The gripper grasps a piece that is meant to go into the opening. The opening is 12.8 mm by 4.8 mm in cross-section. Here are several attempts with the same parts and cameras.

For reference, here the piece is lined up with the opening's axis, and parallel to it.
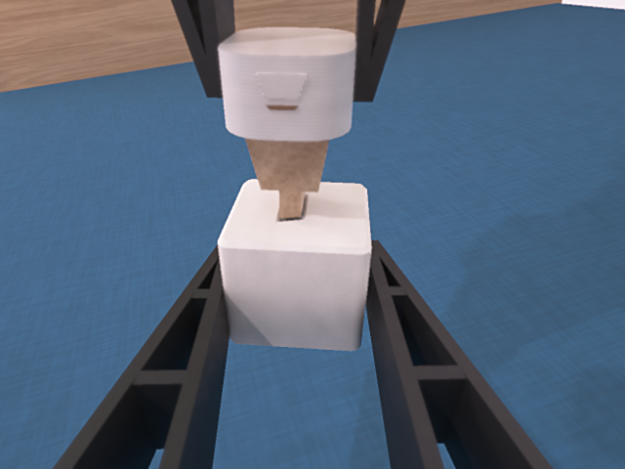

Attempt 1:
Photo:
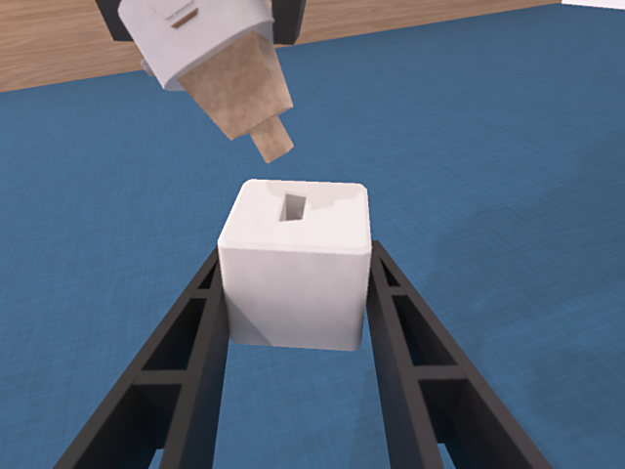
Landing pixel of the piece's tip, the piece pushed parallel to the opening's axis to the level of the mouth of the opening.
(283, 210)

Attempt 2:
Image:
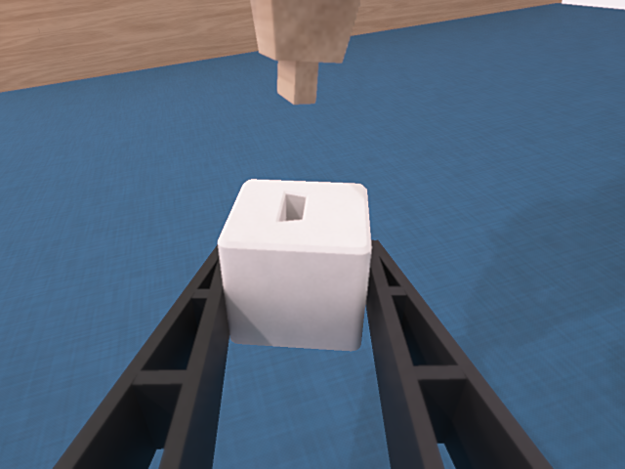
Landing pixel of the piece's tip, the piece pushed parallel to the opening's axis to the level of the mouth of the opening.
(297, 211)

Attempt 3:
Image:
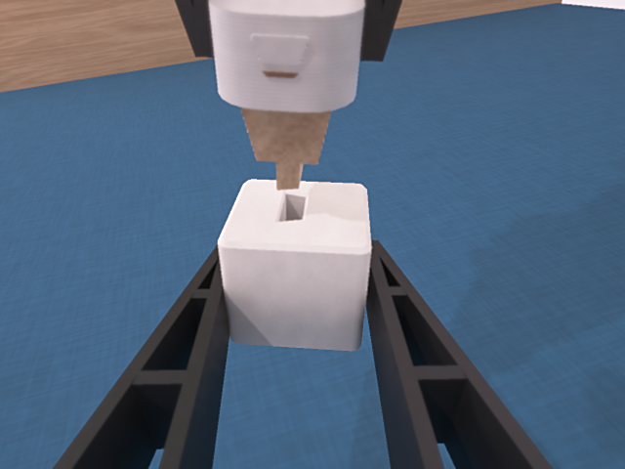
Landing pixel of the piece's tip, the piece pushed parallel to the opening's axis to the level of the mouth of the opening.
(291, 209)

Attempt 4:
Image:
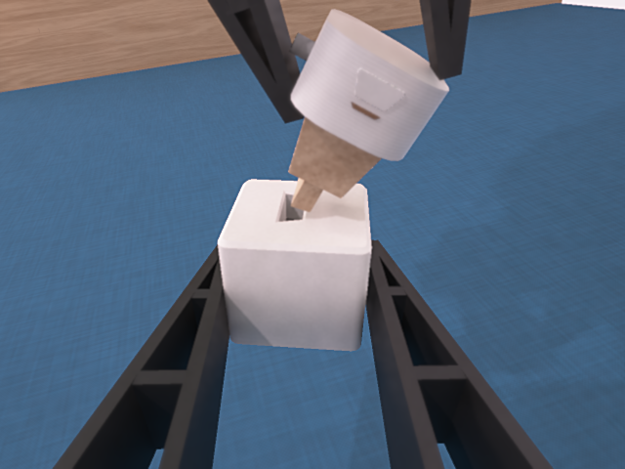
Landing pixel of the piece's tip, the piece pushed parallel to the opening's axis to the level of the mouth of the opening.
(303, 209)

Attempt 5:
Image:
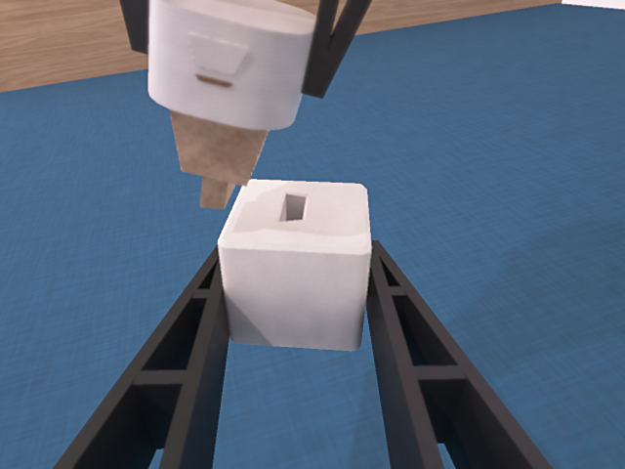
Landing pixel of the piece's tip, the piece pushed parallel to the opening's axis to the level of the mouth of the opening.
(223, 225)
